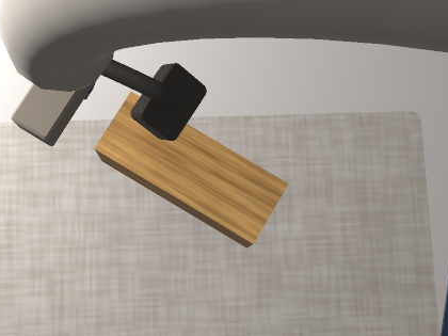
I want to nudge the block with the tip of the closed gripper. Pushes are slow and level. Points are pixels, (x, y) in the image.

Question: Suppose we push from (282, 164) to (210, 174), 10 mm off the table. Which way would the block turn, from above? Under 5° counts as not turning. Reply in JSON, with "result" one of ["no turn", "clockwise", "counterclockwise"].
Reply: {"result": "clockwise"}
